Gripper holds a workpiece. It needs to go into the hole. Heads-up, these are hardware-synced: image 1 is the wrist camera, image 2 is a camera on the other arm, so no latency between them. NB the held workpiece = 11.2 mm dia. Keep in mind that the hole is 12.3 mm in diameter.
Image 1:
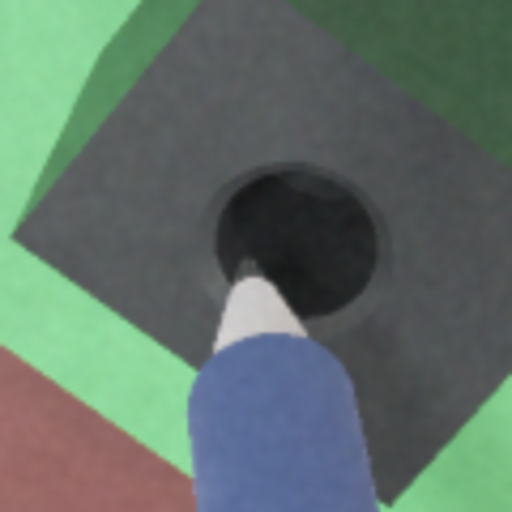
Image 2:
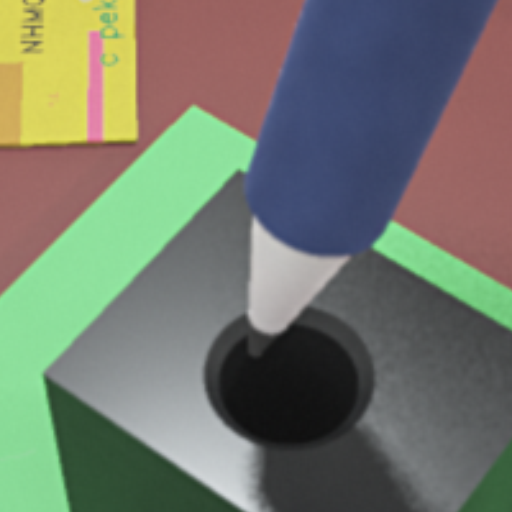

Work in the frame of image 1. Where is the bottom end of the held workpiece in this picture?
(247, 265)

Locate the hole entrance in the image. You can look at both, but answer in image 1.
(294, 253)

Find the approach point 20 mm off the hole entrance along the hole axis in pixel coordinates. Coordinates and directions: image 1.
(259, 380)

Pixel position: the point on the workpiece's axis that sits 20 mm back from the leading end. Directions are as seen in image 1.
(268, 394)

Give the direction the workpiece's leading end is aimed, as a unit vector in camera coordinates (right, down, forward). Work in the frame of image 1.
[-0.14, -0.37, 0.92]

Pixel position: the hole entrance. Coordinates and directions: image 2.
(289, 375)

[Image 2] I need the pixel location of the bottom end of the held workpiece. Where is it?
(254, 351)

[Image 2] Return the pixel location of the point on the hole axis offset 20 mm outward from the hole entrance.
(297, 238)

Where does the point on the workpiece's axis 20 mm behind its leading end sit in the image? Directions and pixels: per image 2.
(312, 210)

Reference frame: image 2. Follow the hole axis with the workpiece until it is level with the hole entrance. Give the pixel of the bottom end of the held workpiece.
(253, 371)

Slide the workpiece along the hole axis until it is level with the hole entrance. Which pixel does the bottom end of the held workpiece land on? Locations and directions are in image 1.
(253, 246)

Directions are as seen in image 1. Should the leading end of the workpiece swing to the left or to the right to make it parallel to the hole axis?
right

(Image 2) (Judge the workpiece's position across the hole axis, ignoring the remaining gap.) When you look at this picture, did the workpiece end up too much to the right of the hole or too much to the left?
left

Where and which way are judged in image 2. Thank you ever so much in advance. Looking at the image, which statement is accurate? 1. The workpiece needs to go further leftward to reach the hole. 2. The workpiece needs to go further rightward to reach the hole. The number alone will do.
2
